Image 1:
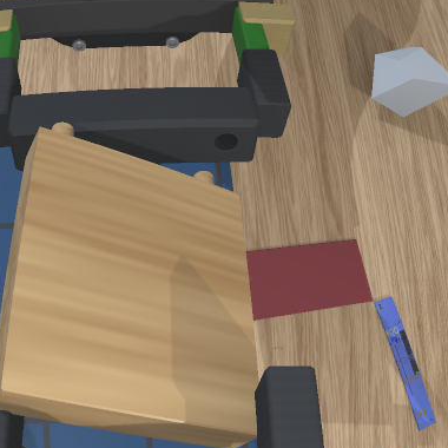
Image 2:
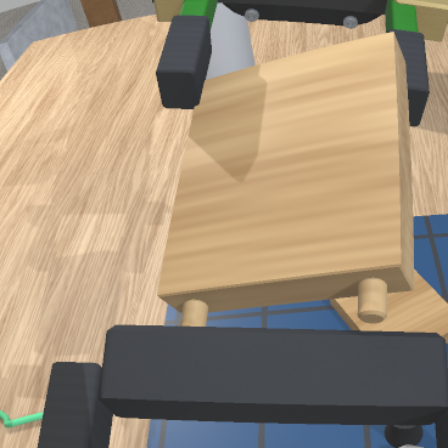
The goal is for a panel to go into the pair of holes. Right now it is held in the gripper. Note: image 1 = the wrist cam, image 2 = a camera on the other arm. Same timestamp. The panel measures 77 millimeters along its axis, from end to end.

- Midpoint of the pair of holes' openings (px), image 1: (150, 143)
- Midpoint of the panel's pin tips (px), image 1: (136, 152)
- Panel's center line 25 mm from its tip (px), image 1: (135, 222)
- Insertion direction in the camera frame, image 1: [-0.04, -0.88, 0.47]
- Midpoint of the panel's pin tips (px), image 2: (275, 327)
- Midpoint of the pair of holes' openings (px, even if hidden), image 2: (256, 338)
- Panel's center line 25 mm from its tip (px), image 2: (285, 226)
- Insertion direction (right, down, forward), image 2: [-0.02, 0.94, -0.35]
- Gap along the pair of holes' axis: 2.7 mm
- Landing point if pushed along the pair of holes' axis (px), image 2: (275, 339)
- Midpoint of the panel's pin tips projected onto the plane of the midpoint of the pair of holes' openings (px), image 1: (135, 146)
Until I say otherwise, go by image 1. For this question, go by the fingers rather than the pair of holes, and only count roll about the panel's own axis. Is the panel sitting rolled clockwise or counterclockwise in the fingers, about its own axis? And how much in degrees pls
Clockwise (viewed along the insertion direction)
25° clockwise
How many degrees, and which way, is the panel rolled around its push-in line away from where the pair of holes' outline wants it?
25° clockwise.
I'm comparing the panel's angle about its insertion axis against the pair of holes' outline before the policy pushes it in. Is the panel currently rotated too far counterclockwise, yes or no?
No.
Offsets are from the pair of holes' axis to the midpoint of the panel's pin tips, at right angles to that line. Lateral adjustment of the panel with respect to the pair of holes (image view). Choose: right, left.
Right
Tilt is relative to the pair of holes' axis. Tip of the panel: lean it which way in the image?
Left
